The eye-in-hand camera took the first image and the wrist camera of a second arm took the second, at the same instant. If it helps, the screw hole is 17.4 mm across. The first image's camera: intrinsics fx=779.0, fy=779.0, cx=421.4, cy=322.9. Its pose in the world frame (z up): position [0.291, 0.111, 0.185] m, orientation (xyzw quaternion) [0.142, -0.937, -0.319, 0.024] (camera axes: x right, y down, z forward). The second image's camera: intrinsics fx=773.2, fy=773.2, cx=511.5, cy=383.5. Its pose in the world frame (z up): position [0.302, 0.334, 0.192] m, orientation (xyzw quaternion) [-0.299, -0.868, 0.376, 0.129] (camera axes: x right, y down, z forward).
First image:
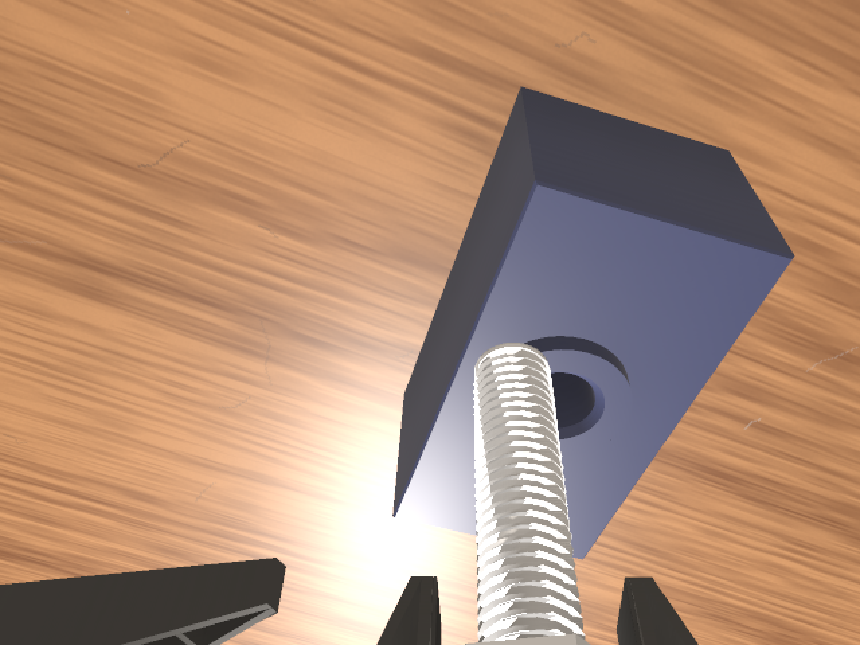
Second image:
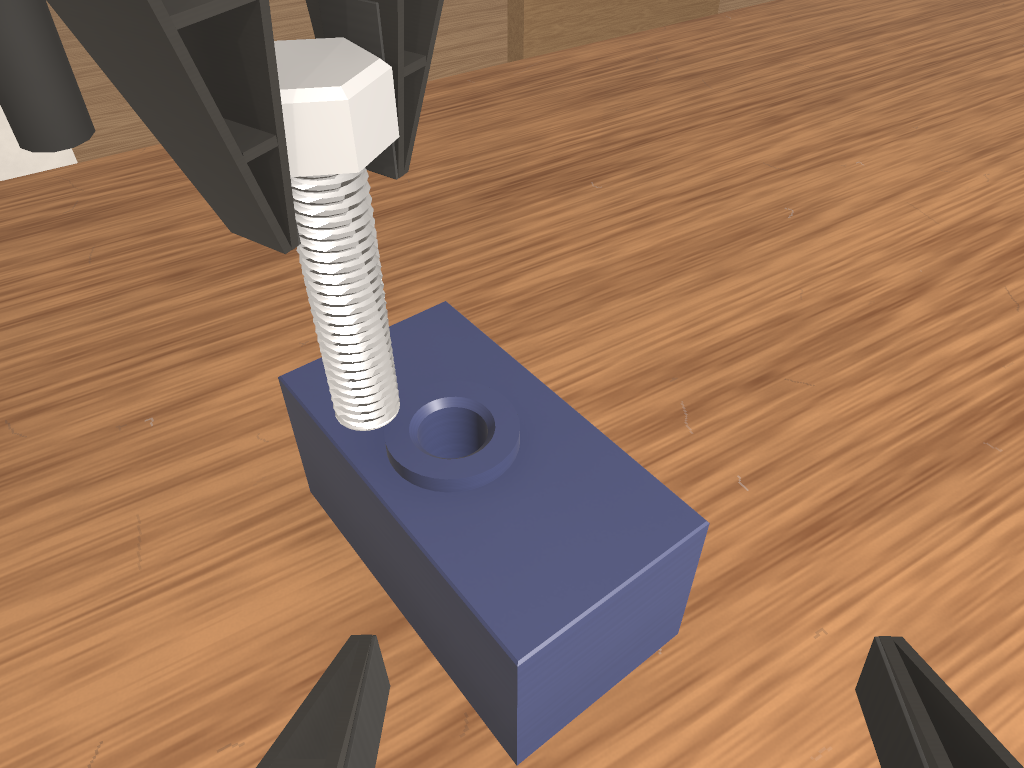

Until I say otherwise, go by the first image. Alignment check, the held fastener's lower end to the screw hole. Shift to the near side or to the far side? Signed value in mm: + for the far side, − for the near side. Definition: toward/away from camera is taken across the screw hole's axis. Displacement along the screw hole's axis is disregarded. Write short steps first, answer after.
The first image: leading end at [511, 369], screw hole at [557, 406]
The second image: leading end at [367, 408], screw hole at [452, 426]
Let g be the gap along the axis, d the offset away from the first image's camera, and s the offset to the right in the first image
s ≈ -9.0 mm
In the first image it looks -8.6 mm out along the axis: 0.69 g + 0.72 d + 0.03 s = -8.6
In the second image it looks 6.0 mm out along the axis: 0.69 g - 0.39 d + 0.61 s = 6.0
Solving: g = 6.6 mm, d = -17.9 mm
Final answer: 17.9
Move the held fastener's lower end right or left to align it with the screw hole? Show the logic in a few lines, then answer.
Leading end at [511, 369], screw hole at [557, 406]
Gap along the axis ≈ 6.5 mm
Pushed straight in, it lands at [510, 350]
Its miss has a component of 40.9 px left
Scale that way ≈ 4.57 px/mm
Offset = 40.9 / 4.57 = 8.9 mm
Final answer: Right
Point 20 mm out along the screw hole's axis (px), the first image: [566, 473]
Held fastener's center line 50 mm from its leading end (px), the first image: [526, 577]
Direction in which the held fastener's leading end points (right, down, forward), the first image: [0.05, -0.60, 0.80]
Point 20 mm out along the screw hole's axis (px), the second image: [447, 366]
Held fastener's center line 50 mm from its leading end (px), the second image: [334, 227]
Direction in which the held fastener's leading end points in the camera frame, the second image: [0.00, 0.73, 0.68]
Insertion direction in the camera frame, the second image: [0.00, 0.73, 0.68]
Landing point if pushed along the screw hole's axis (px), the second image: [371, 427]
